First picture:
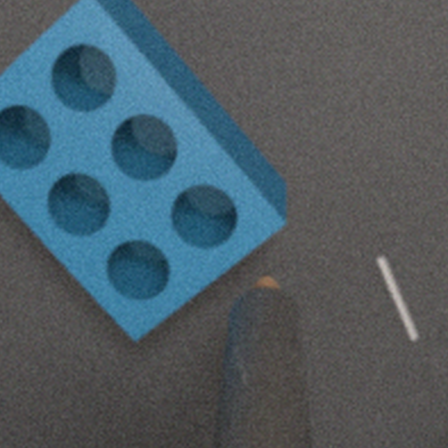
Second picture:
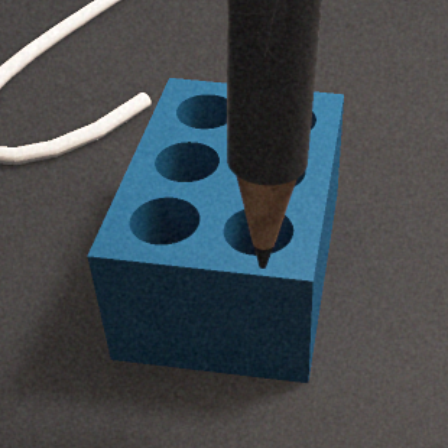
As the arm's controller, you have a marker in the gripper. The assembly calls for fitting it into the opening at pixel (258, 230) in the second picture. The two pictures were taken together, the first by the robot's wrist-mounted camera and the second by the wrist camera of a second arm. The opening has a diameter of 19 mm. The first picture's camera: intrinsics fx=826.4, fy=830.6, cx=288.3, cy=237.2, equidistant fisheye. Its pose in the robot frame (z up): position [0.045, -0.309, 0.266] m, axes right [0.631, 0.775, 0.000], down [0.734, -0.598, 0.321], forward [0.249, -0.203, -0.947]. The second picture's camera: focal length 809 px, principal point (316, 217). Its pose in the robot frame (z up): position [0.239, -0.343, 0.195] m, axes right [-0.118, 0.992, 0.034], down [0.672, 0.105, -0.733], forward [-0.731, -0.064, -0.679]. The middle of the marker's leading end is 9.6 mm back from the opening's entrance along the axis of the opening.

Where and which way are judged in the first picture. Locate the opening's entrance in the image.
(204, 216)
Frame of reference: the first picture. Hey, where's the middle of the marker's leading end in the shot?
(266, 275)
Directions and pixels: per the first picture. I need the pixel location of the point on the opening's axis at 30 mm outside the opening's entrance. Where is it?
(192, 253)
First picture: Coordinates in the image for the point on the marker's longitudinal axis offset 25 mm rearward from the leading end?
(265, 309)
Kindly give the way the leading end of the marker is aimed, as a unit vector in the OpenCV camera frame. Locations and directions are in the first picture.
[-0.02, -0.28, 0.96]
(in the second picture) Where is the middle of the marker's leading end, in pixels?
(262, 266)
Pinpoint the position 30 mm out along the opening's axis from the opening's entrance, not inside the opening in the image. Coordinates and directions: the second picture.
(256, 141)
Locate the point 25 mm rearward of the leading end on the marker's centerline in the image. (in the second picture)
(266, 186)
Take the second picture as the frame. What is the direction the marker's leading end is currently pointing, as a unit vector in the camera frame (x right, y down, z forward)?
[-0.08, 0.74, 0.67]
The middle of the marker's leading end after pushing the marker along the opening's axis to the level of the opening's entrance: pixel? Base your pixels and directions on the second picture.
(263, 293)
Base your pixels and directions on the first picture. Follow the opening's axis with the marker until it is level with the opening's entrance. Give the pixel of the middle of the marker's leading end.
(267, 263)
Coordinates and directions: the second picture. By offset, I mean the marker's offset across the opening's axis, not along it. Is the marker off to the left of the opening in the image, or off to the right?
It's off to the right.
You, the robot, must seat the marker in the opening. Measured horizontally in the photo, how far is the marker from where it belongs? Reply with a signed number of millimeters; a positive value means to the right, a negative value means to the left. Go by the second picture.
+1 mm
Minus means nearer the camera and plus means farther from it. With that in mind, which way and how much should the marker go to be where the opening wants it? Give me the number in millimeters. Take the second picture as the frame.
+23 mm
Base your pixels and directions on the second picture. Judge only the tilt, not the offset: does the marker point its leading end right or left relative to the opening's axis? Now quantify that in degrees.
2° left
